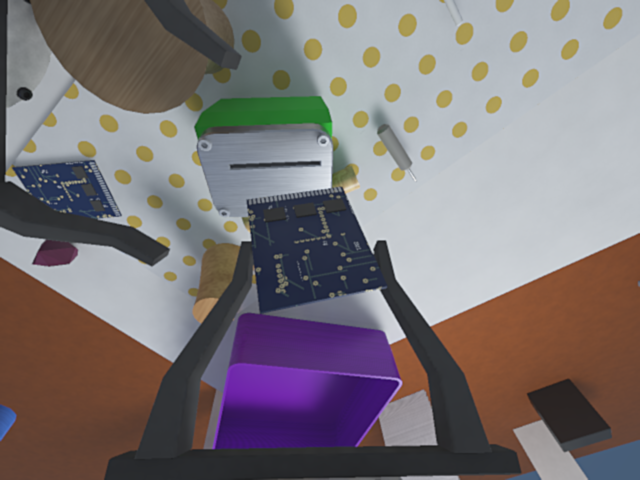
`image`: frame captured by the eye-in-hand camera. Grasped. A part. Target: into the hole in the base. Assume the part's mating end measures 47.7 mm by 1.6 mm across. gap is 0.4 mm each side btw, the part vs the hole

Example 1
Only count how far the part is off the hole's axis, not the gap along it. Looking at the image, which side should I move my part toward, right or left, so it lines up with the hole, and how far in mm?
Left, 10 mm
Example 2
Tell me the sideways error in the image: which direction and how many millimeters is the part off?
Right, 10 mm
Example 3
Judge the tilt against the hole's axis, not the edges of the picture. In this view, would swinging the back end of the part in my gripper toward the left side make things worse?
No
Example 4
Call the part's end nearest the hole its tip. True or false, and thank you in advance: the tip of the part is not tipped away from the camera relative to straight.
True
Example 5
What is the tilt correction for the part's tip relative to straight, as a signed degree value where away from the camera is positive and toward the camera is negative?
+5°
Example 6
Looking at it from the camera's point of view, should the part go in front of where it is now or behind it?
front
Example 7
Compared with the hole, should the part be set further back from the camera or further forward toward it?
Further forward
